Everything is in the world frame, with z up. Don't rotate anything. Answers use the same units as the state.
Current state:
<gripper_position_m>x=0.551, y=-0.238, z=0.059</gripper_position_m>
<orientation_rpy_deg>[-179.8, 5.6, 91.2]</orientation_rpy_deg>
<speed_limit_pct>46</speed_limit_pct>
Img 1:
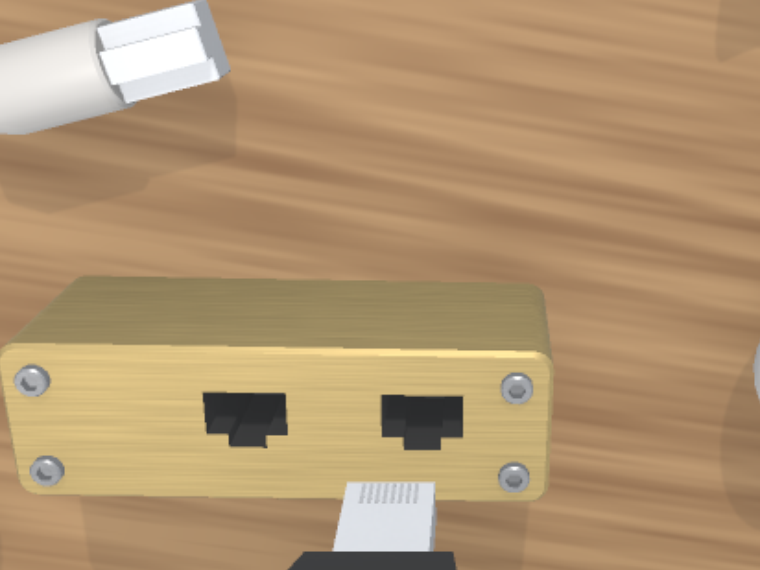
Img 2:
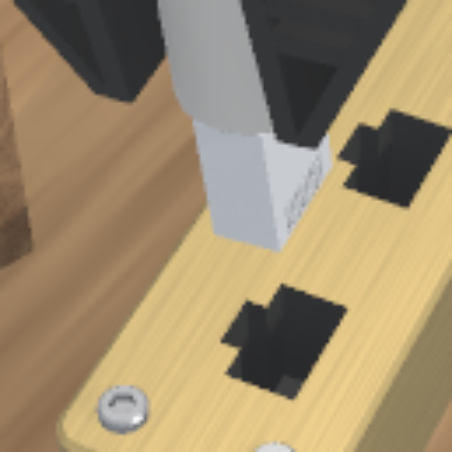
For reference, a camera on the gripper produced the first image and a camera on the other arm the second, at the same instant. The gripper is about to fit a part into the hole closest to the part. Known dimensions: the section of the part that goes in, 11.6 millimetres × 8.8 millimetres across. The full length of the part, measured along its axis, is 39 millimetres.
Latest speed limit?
46%
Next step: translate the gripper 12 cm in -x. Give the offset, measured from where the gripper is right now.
x=-0.120, y=0.000, z=0.000
